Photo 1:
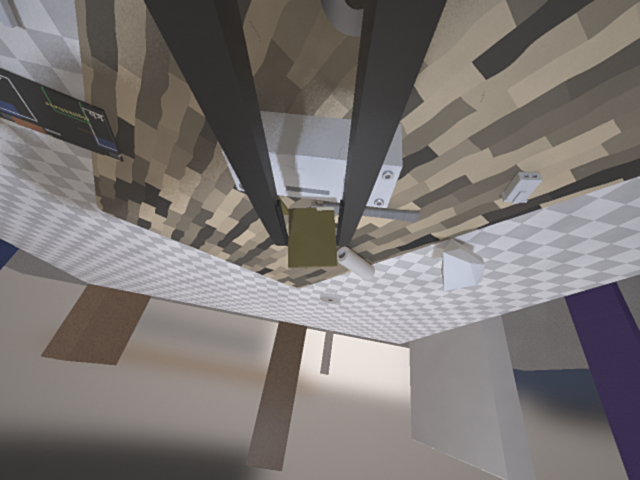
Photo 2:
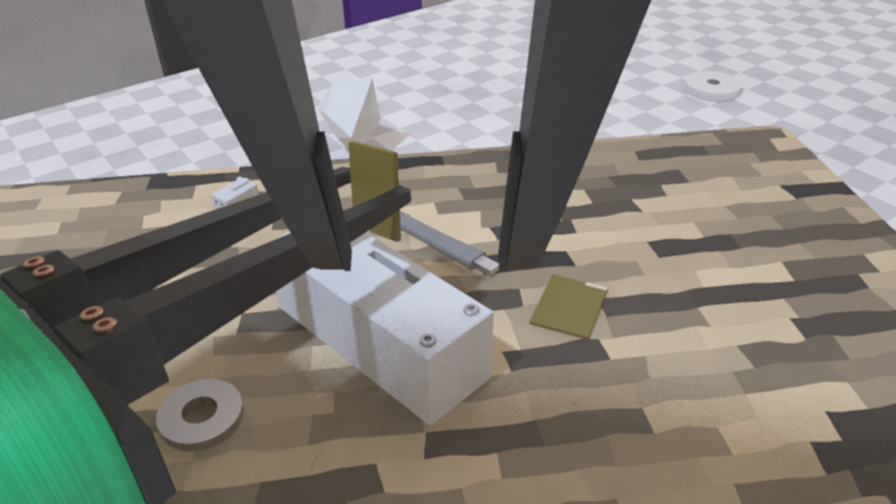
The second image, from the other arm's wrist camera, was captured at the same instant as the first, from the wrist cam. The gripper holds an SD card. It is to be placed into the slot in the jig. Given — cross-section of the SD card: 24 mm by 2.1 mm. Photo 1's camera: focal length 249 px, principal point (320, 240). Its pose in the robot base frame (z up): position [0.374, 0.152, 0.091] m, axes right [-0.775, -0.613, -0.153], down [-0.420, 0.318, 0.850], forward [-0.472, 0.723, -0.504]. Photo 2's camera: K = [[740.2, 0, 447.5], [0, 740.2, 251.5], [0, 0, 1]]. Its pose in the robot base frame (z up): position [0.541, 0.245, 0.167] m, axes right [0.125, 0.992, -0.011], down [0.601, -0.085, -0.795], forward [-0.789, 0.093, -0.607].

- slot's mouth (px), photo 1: (307, 190)
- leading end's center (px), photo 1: (311, 208)
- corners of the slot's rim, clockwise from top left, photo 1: (284, 185), (329, 191), (329, 195), (285, 190)
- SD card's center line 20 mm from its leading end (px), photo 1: (312, 243)
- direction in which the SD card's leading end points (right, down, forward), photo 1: [-0.04, -0.94, 0.34]
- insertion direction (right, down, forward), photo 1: [0.15, -0.85, 0.50]
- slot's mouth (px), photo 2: (393, 266)
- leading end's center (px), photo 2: (376, 233)
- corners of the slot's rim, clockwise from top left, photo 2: (367, 254), (374, 249), (420, 279), (413, 284)
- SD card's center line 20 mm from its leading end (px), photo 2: (374, 180)
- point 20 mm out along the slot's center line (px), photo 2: (390, 222)
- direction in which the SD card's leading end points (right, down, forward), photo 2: [0.01, 0.93, 0.38]
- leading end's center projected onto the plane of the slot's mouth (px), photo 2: (379, 263)
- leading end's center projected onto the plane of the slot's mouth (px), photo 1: (315, 188)

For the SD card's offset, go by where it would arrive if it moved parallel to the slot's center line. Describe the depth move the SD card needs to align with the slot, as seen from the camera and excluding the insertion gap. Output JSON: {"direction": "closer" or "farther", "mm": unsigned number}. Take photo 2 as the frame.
{"direction": "closer", "mm": 2.1}

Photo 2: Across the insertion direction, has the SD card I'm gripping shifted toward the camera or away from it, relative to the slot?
It has shifted away from the camera.

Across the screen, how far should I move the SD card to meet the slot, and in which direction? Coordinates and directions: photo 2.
5.1 mm to the right

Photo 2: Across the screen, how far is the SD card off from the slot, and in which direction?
5.1 mm to the left

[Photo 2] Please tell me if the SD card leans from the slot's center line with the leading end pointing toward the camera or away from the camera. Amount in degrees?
15 degrees toward

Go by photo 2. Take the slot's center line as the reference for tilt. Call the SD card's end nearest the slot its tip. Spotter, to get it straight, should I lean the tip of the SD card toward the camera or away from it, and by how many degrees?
Away from the camera, 15°

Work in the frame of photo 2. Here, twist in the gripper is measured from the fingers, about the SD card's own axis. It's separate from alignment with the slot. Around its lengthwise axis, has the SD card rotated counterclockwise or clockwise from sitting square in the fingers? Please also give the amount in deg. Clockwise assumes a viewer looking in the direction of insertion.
1 degree counterclockwise
